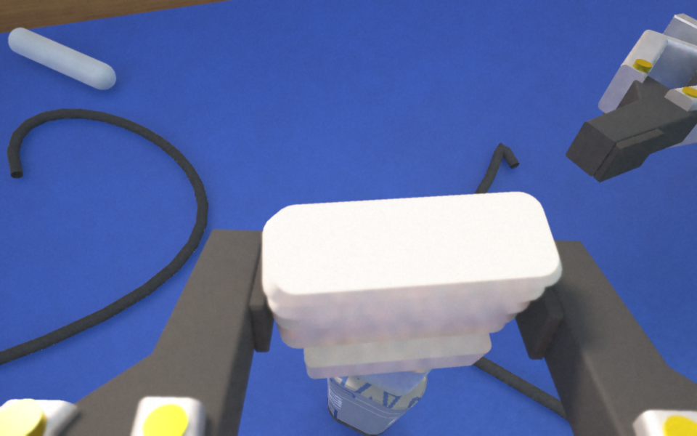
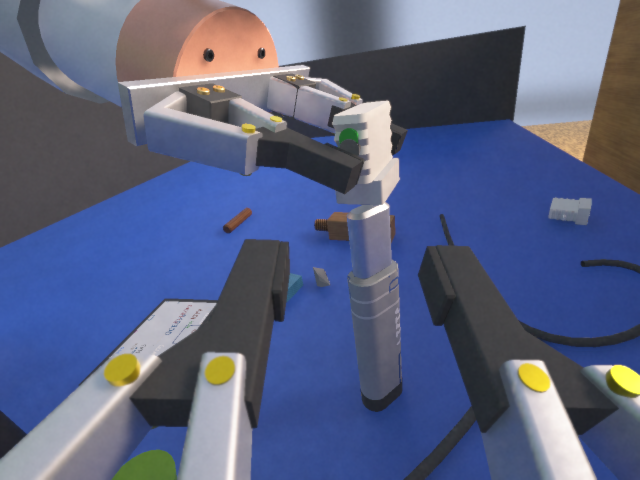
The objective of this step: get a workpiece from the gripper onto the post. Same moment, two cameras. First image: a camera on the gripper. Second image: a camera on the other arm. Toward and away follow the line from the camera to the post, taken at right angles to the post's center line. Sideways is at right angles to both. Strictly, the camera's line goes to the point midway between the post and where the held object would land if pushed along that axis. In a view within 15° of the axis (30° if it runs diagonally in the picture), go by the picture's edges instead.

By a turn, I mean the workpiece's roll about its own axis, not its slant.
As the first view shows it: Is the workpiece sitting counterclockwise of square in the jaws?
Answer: Yes
